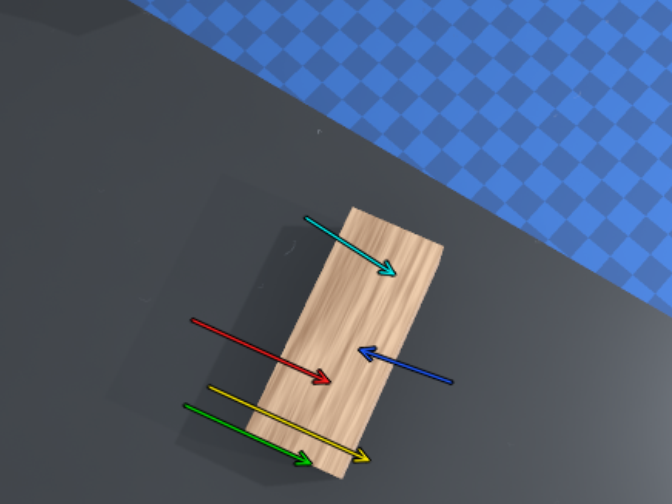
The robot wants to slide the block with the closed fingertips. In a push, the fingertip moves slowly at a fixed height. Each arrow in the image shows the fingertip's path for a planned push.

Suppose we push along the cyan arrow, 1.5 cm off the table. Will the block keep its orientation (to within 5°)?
No.
